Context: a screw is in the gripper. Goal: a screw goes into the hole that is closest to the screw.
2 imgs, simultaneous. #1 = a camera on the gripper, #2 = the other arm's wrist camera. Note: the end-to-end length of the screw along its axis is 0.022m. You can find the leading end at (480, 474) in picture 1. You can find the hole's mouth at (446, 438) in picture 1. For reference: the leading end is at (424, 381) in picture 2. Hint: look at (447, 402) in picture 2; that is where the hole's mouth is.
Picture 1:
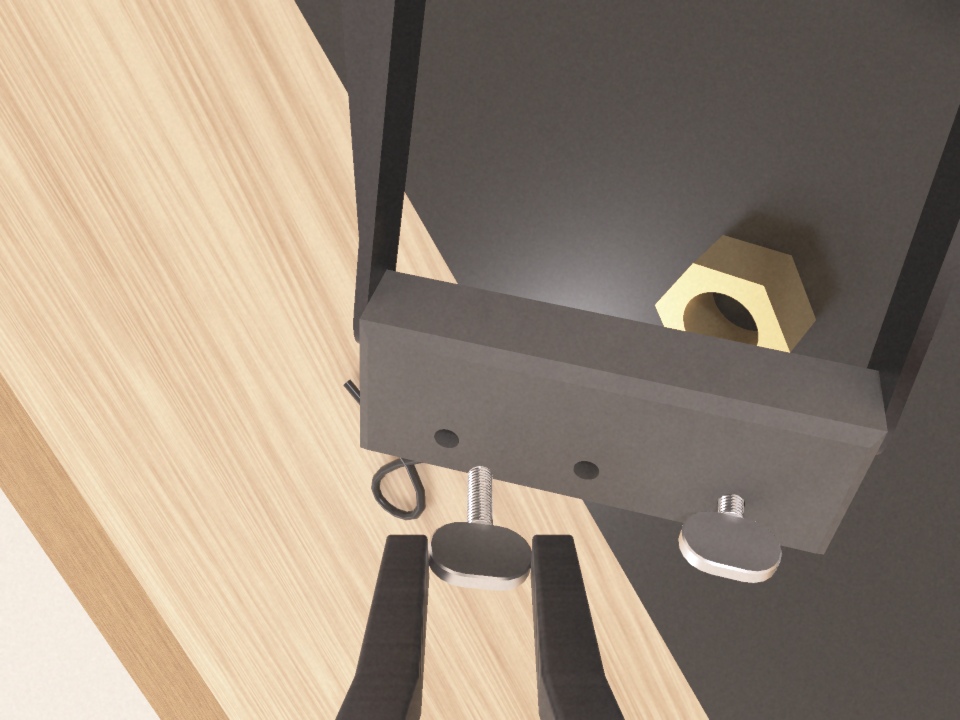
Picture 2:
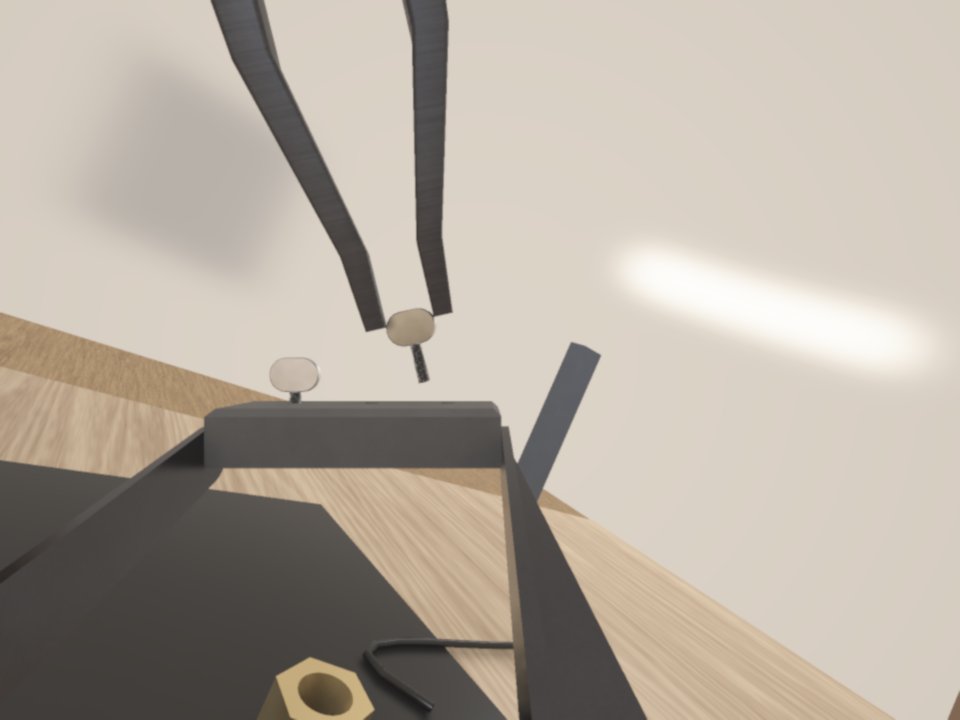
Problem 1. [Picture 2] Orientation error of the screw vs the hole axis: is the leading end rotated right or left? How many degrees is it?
Right, 13°
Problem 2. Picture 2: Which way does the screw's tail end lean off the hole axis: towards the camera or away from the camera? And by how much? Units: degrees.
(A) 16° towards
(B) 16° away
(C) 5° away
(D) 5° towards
D
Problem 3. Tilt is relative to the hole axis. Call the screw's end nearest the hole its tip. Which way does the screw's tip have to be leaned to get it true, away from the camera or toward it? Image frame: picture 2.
Toward
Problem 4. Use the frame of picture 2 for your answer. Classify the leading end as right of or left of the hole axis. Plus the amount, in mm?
Left, 7.2 mm
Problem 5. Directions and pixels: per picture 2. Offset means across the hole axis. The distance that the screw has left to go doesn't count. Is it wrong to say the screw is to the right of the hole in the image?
Yes
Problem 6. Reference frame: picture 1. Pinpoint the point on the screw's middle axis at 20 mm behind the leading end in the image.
(480, 569)
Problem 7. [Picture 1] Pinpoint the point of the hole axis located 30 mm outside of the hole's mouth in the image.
(392, 584)
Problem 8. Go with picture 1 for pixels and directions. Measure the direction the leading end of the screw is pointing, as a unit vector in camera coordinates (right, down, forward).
[0.00, -0.57, 0.82]
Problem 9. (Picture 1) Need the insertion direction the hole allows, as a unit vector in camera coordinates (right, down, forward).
[0.23, -0.62, 0.75]
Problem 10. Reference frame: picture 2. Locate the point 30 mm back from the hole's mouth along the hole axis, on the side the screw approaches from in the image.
(447, 305)
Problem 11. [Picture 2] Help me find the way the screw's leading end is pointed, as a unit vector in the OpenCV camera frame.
[0.22, 0.97, 0.11]
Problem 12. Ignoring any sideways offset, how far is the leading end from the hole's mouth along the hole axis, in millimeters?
6.5 mm
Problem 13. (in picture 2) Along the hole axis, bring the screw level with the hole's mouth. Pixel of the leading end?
(424, 403)
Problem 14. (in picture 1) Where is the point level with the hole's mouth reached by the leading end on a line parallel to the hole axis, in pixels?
(489, 446)
